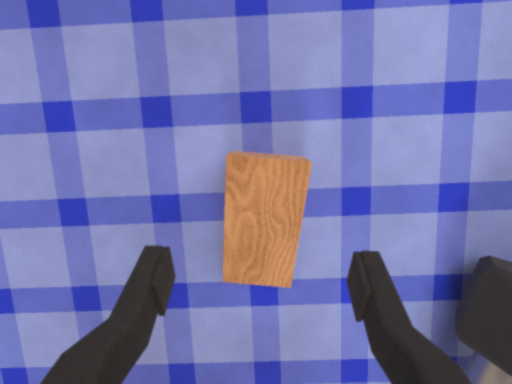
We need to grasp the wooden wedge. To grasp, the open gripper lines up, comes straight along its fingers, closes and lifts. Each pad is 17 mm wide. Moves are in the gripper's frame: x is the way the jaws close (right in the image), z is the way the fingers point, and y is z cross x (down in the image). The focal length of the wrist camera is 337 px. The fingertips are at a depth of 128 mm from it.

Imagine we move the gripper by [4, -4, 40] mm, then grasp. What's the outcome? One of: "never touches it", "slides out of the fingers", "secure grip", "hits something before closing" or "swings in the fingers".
secure grip

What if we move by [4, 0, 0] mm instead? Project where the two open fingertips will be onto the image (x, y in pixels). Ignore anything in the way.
[183, 261] and [360, 265]

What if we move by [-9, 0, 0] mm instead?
[150, 260] and [326, 265]

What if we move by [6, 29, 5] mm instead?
[197, 298] and [349, 303]

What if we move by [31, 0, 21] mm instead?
[255, 227] and [412, 230]

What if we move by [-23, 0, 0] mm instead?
[114, 260] and [289, 264]
